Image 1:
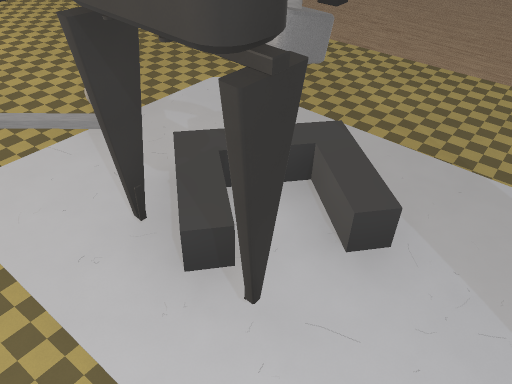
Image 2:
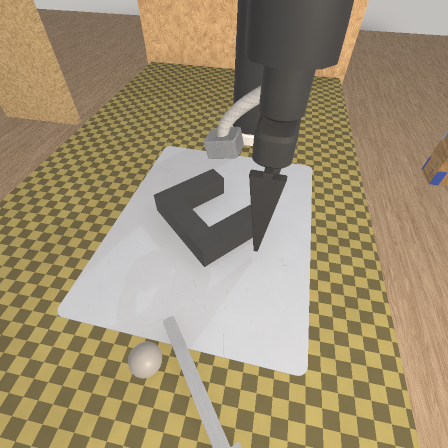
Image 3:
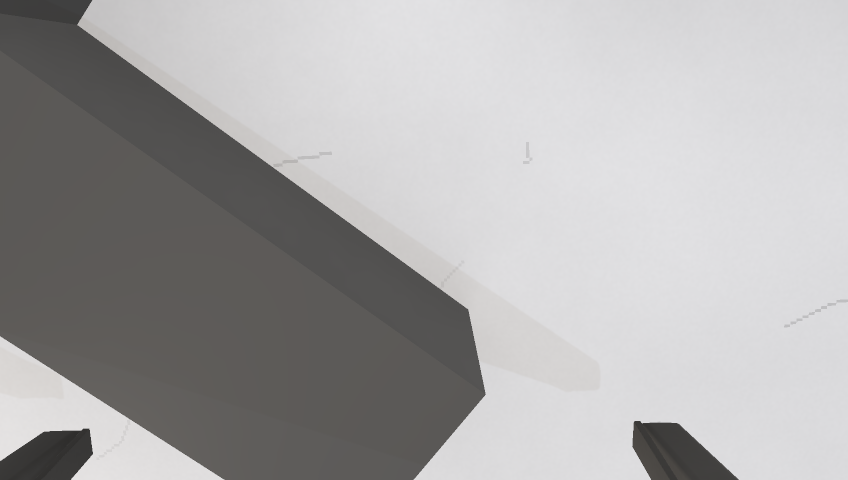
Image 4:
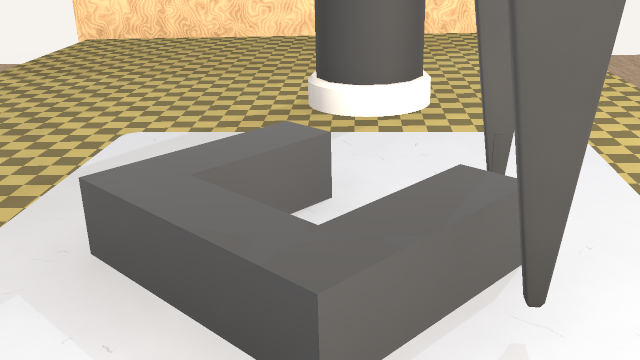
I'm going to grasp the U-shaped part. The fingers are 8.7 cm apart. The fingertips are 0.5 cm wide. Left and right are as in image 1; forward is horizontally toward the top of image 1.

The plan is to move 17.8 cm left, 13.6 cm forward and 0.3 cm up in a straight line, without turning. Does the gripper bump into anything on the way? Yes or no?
Yes
